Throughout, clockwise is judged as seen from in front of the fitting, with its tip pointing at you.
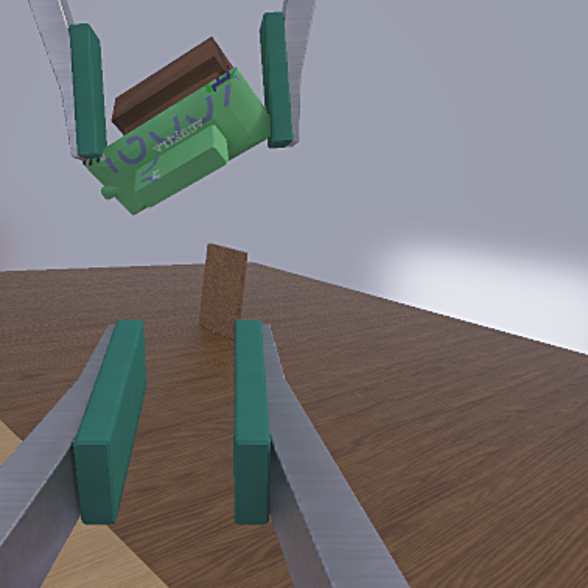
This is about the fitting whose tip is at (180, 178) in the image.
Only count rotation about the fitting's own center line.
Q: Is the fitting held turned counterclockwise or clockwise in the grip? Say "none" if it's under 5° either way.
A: counterclockwise
